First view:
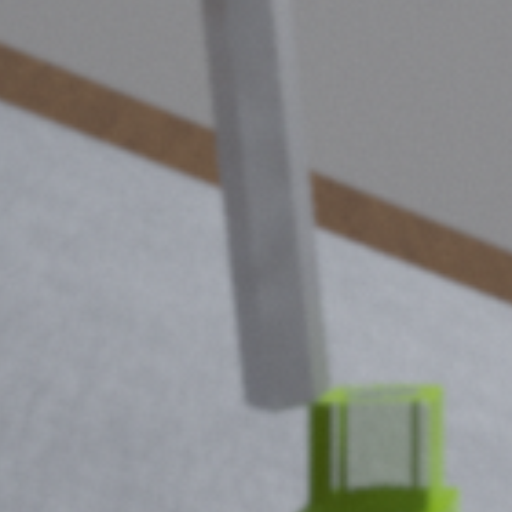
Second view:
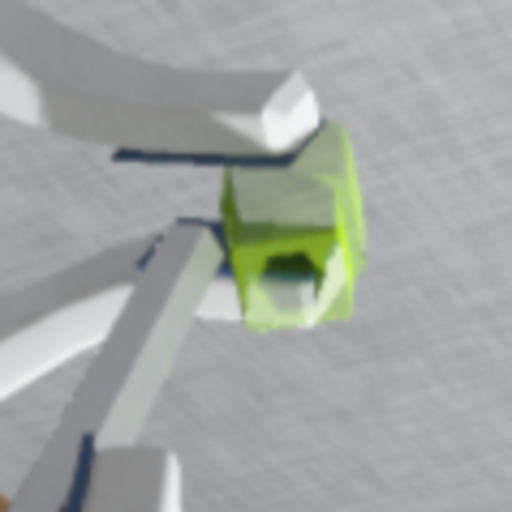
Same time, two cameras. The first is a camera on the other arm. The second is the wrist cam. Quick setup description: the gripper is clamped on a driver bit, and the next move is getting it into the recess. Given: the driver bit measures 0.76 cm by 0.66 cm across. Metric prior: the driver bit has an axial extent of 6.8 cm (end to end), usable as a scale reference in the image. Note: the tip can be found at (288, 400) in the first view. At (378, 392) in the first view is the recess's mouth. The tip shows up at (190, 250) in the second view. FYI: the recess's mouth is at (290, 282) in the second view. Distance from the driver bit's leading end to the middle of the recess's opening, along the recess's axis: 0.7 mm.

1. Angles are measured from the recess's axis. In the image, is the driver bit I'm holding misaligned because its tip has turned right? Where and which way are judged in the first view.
Yes

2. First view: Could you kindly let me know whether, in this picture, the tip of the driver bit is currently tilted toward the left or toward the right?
The tip is tilted toward the right.

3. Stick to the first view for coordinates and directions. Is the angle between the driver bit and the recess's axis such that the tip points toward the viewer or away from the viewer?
Away

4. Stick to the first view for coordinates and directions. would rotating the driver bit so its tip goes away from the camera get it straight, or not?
no

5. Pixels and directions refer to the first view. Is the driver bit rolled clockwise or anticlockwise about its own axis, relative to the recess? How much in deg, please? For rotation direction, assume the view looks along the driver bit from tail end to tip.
Clockwise, 10°

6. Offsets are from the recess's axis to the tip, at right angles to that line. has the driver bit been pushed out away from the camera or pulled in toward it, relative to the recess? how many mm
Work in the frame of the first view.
pulled in toward the camera, 8.3 mm

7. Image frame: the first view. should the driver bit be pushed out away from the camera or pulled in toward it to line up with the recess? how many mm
pushed out away from the camera, 8.3 mm
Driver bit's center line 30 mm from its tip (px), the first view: (252, 62)
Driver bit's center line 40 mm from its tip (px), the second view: (77, 466)
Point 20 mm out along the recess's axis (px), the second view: (287, 391)
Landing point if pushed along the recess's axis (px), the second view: (191, 246)
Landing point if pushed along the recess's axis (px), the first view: (288, 409)
